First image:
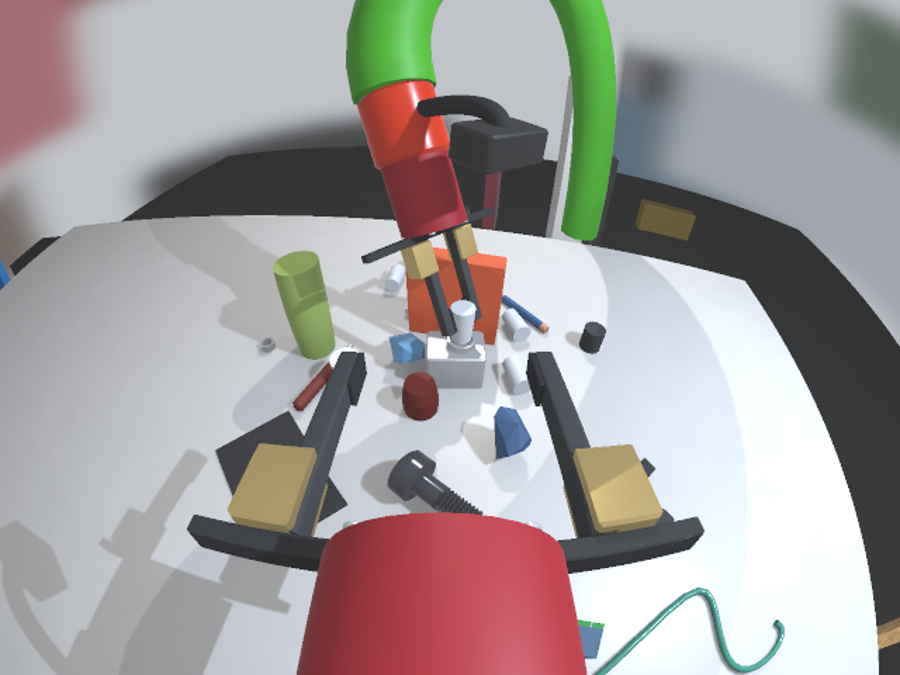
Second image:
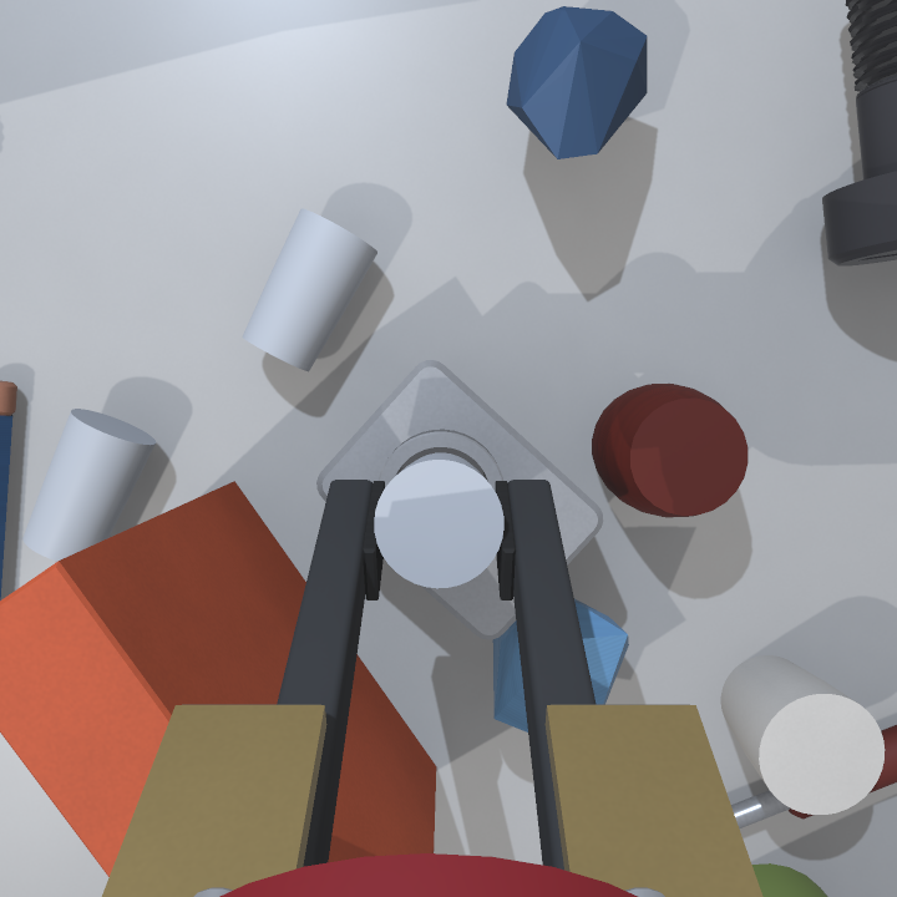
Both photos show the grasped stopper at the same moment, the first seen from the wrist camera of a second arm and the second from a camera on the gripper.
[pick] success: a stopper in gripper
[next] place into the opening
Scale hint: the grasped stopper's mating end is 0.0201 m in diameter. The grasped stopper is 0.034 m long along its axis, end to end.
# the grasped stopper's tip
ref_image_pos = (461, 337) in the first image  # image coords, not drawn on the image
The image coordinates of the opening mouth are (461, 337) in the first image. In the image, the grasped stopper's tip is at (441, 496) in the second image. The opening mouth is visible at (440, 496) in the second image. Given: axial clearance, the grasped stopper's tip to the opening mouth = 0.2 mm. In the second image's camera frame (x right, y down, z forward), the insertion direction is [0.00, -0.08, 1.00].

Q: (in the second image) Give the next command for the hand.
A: It's lined up and straight, so guide it straight in.
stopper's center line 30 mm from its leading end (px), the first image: (463, 311)
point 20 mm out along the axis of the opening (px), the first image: (462, 320)
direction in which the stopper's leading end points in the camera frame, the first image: [-0.03, 0.73, 0.68]
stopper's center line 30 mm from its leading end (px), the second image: (439, 520)
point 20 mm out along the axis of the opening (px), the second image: (439, 512)
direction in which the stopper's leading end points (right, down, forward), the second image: [0.00, -0.07, 1.00]
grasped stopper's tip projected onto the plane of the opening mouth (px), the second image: (441, 496)
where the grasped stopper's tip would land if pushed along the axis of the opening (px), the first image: (461, 337)
